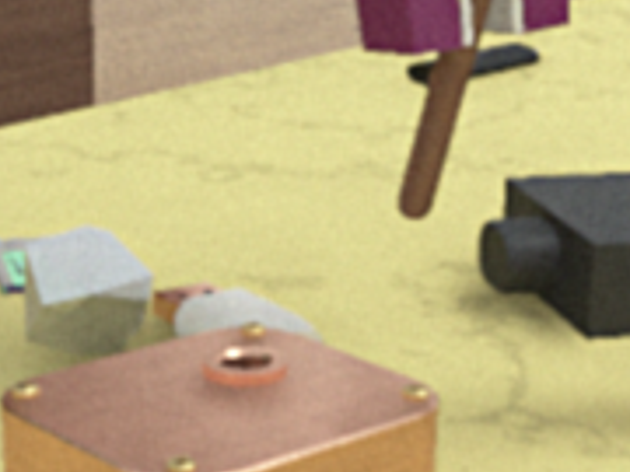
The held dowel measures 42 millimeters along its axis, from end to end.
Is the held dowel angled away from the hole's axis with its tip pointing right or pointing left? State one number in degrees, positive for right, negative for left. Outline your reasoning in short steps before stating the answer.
Tip at (410, 219)
20 mm back along its center line: (442, 102)
If it were straight, that would be at (415, 97)
The difference has a component of 26.7 px right
At about 6.32 px/mm, that's 26.7 / 6.32 = 4.2 mm
Its top leans asin(4.2 / 20) = 12° that way, so its tip points left
=> -12
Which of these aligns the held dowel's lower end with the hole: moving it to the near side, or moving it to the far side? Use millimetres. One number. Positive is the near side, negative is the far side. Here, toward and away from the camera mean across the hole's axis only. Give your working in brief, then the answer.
Tip at (410, 219), hole at (244, 359)
Gap along the axis ≈ 9.8 mm
Pushed straight in, it lands at (407, 276)
Its miss has a component of 86.8 px to the far side
Scale that way ≈ 2.03 px/mm
Offset = 86.8 / 2.03 = 42.8 mm
=> 42.8
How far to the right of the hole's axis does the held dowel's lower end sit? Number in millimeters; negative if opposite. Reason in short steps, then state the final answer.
Tip at (410, 219), hole at (244, 359)
Gap along the axis ≈ 9.8 mm
Pushed straight in, it lands at (407, 276)
Its miss has a component of 159.7 px right
Scale that way ≈ 6.43 px/mm
Offset = 159.7 / 6.43 = 24.8 mm
=> 24.8
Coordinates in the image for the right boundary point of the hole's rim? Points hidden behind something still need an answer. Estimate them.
(270, 360)
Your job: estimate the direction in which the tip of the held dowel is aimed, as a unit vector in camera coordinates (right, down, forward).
[-0.21, 0.86, 0.47]
